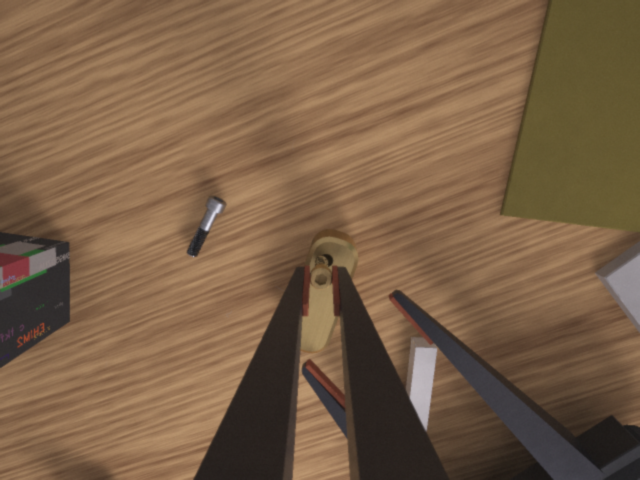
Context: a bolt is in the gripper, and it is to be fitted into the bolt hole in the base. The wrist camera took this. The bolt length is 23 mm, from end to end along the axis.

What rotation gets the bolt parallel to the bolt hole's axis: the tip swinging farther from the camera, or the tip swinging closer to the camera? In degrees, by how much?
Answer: 1° farther
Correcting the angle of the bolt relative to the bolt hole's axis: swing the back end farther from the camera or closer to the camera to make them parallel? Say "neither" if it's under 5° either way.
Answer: neither
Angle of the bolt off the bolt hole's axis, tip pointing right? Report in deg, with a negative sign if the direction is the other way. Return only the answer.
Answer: -2
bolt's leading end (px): x=321, y=261
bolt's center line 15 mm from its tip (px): x=321, y=272
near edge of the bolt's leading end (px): x=321, y=255
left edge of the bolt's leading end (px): x=314, y=261
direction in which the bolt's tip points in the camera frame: [0.00, -0.25, 0.97]
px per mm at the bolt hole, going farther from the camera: 2.1
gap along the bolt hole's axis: 0.2 mm
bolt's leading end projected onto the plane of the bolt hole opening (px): x=321, y=261
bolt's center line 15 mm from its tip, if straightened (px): x=320, y=271
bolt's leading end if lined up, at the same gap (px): x=326, y=260
